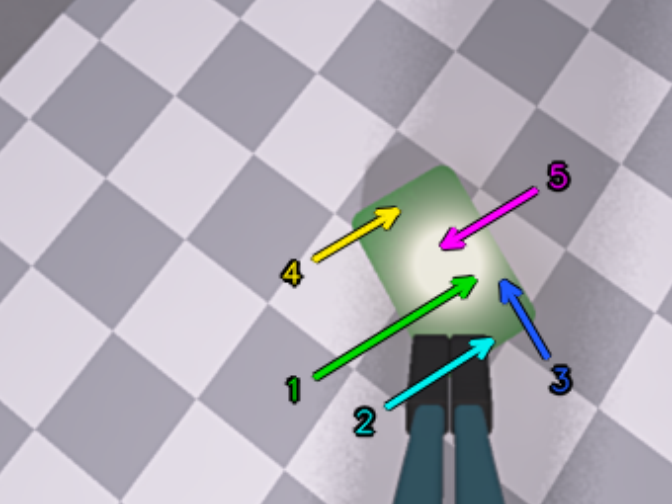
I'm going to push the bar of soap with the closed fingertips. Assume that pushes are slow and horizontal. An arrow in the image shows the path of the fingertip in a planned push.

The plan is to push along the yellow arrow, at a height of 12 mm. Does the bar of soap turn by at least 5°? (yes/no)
yes
